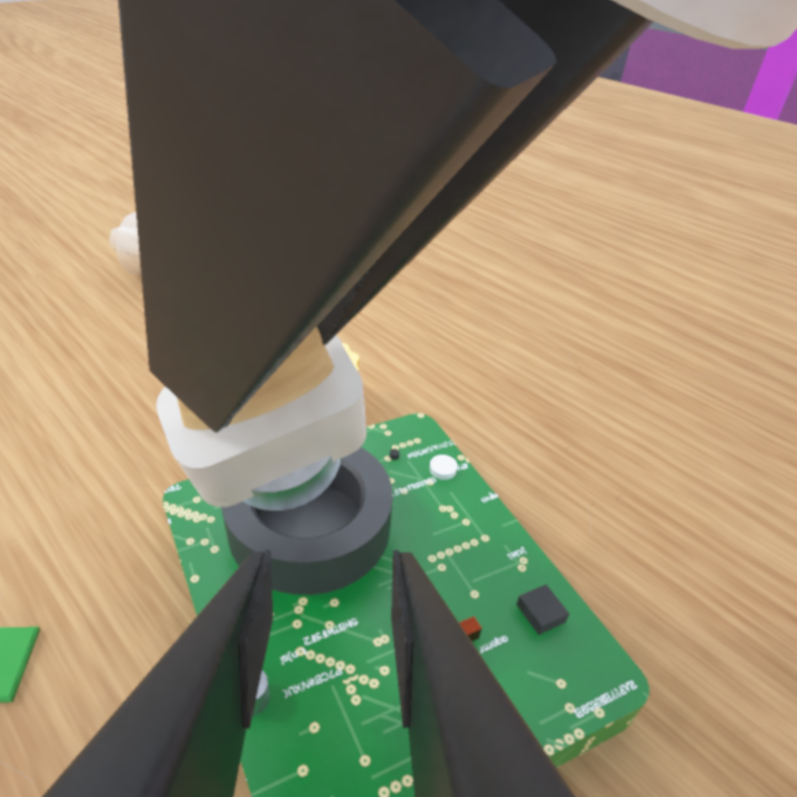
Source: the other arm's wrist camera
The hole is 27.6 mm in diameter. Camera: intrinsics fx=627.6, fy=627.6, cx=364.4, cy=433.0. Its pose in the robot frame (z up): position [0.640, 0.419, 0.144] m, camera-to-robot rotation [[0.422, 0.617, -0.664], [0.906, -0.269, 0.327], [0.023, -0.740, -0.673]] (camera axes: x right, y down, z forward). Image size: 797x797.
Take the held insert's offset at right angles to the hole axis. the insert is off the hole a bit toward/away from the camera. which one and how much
toward, 6 mm

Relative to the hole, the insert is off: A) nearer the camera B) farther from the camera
A

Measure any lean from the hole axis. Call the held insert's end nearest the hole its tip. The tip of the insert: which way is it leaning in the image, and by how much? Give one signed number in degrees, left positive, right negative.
-6°

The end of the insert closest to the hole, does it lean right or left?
It leans right.

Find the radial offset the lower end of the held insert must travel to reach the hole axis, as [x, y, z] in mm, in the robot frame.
[-4.0, 6.5, 0.0]

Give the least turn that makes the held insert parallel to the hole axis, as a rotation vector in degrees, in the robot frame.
[-11, -15, 0]

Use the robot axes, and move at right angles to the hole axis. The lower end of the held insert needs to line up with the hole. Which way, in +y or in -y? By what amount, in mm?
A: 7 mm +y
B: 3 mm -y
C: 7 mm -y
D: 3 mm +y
A

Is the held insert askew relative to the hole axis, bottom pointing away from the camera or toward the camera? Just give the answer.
away

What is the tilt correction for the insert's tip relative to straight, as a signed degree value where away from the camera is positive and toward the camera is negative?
-18°

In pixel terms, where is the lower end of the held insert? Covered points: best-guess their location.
(284,464)

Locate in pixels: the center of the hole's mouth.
(307,491)

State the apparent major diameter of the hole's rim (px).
109 px

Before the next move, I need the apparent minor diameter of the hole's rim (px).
80 px

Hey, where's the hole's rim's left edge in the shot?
(252,496)

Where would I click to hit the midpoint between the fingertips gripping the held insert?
(245,358)

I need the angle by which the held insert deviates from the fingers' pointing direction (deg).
27°

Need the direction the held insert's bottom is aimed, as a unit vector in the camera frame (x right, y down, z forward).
[0.04, 0.49, 0.87]

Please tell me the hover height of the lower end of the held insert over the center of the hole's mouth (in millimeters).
16 mm

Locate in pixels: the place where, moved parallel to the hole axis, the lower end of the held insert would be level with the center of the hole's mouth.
(288,511)

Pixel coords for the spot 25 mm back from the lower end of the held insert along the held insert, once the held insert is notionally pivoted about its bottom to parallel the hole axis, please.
(276,377)
